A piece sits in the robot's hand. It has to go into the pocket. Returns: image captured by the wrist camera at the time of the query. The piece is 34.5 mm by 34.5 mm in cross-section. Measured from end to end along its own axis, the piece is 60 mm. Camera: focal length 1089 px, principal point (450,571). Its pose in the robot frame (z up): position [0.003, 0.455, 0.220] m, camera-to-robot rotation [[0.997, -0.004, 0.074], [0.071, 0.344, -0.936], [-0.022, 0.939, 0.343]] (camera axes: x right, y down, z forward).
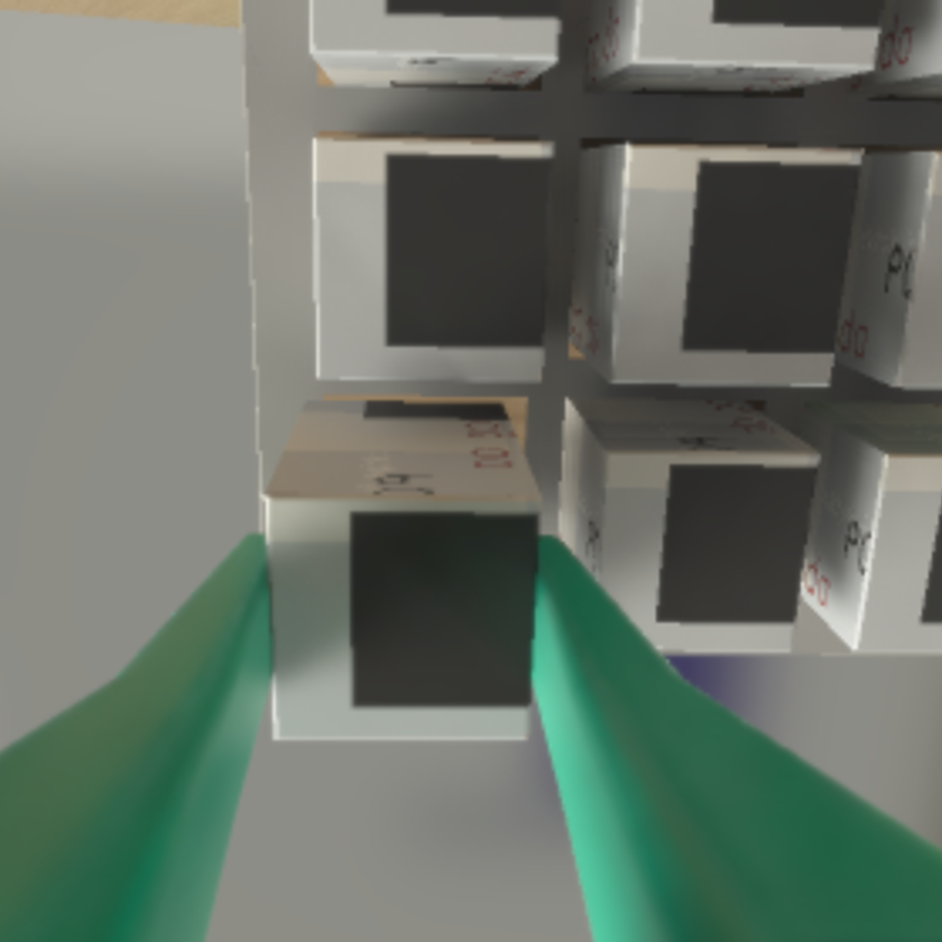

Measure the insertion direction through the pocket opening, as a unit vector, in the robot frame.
[0.03, -1.00, 0.00]

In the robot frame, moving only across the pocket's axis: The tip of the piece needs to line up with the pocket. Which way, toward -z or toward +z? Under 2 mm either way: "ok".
+z

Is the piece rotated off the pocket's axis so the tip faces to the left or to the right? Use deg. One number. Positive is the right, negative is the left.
0

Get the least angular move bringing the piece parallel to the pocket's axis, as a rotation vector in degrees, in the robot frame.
[0, 0, 0]

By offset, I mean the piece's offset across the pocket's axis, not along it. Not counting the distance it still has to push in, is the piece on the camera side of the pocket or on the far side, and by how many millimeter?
On the camera side, 2.9 mm.

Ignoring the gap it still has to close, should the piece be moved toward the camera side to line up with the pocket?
No

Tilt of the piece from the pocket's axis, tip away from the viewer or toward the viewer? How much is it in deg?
0°

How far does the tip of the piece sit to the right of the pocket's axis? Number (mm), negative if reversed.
-3.7

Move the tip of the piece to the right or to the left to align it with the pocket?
Right
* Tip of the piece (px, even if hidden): (404,494)
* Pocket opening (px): (424,494)
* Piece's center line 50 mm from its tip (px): (403,594)
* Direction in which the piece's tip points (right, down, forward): [-0.04, -0.34, 0.94]
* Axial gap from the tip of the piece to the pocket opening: 9.6 mm
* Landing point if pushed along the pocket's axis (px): (404,480)
